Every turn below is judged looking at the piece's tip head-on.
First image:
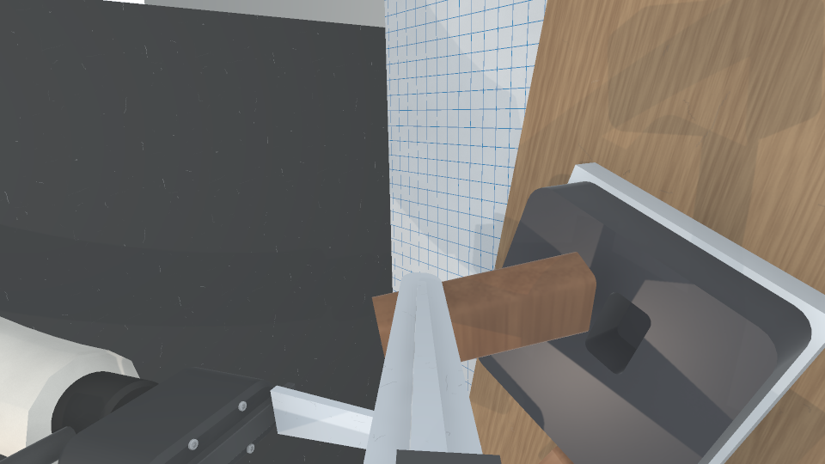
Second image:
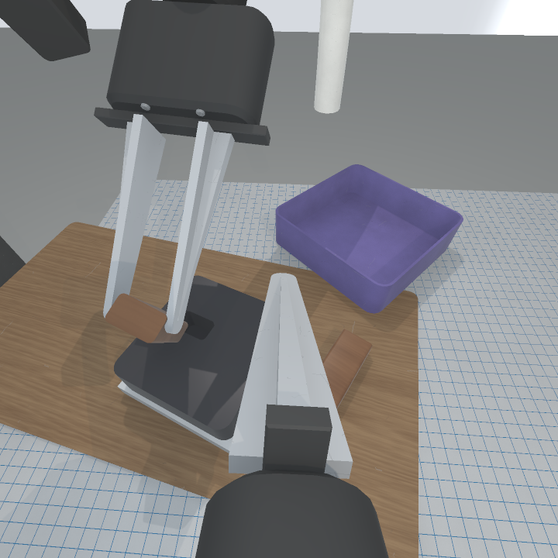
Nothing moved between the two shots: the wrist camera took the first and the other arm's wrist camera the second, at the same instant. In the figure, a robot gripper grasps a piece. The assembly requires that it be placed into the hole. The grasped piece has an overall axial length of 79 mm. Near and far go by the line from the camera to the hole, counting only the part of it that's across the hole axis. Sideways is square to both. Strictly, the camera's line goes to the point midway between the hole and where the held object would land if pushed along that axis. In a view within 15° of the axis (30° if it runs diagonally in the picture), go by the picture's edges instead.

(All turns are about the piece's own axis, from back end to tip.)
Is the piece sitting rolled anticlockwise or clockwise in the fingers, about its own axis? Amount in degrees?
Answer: 15 deg anticlockwise

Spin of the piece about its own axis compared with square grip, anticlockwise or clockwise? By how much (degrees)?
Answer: 15 deg anticlockwise

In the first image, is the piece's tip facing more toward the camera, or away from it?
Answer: away
